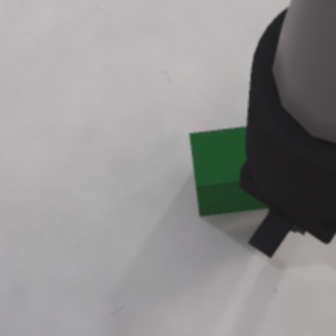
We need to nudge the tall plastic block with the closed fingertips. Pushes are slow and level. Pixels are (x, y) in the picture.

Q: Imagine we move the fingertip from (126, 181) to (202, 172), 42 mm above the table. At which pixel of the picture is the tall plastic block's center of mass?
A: (236, 172)

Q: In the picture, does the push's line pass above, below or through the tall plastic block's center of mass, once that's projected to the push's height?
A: Through it

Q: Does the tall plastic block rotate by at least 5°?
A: No.
